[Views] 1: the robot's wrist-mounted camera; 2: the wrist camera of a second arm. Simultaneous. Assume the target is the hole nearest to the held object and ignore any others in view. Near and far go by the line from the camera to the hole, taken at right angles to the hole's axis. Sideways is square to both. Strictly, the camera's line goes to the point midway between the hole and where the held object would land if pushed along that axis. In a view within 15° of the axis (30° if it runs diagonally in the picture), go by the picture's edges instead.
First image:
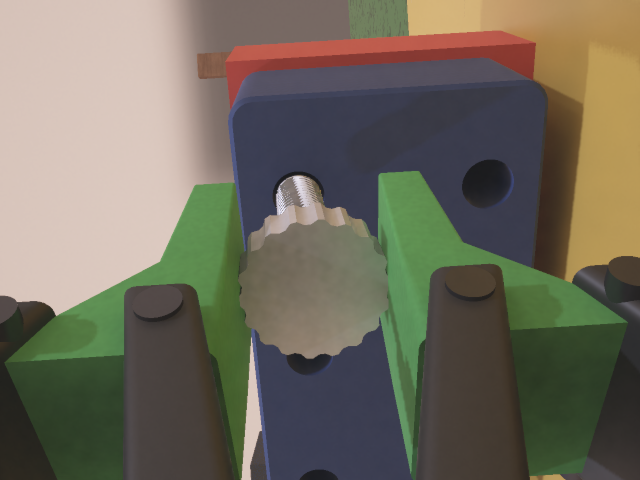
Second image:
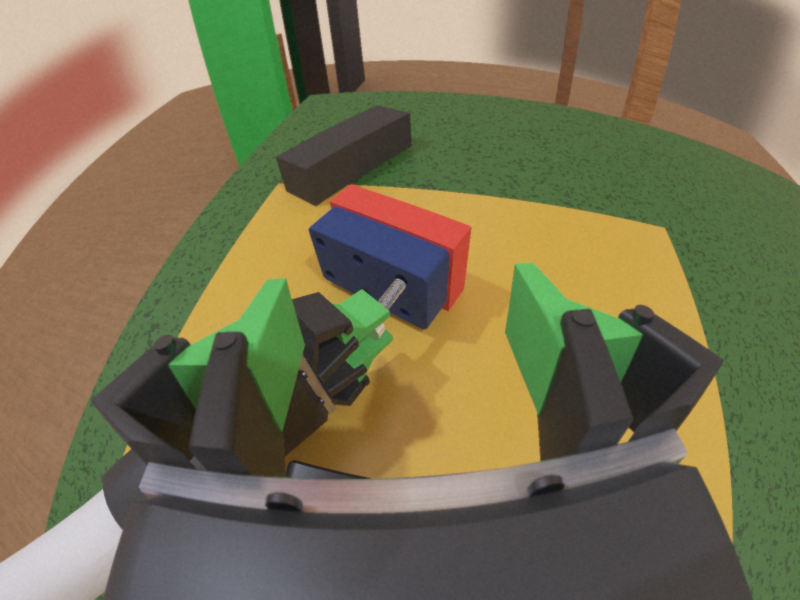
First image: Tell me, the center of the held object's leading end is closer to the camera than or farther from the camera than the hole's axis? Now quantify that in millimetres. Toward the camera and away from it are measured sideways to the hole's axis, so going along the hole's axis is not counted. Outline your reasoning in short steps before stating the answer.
The first image: tip at (298, 195), hole at (298, 196)
The second image: tip at (400, 283), hole at (401, 280)
Let g be the gap along the axis, d the offset away from the first image's camera, and s the offset to the right in the first image
s ≈ 0.0 mm
In the first image it looks -0.1 mm out along the axis: 0.34 g + 0.94 d = -0.1
In the second image it looks 1.8 mm out along the axis: 0.85 g + 0.22 d + 0.47 s = 1.8
Solving: g = 2.4 mm, d = -1.0 mm
So: 1.0 mm closer

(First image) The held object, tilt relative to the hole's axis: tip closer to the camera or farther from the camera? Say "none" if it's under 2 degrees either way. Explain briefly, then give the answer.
Tip at (298, 195)
30 mm back along its center line: (311, 270)
If it were straight, that would be at (300, 272)
The difference has a component of 2.0 px closer to the camera
At about 6.79 px/mm, that's 2.0 / 6.79 = 0.3 mm
Its rear end leans asin(0.3 / 30) = 1° that way, so its tip points farther from the camera
So: none

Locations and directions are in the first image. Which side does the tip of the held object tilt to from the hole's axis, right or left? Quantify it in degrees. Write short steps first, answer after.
Tip at (298, 195)
30 mm back along its center line: (311, 270)
If it were straight, that would be at (300, 272)
The difference has a component of 11.3 px right
At about 7.58 px/mm, that's 11.3 / 7.58 = 1.5 mm
Its rear end leans asin(1.5 / 30) = 3° that way, so its tip points left
So: 3 degrees left
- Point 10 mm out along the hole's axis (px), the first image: (299, 216)
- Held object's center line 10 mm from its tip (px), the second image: (391, 295)
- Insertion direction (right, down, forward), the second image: [0.55, -0.68, 0.49]
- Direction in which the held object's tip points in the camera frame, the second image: [0.54, -0.71, 0.45]
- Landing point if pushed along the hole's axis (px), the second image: (402, 280)
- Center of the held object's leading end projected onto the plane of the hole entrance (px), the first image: (298, 191)

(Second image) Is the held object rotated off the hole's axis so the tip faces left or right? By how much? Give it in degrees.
2 degrees left
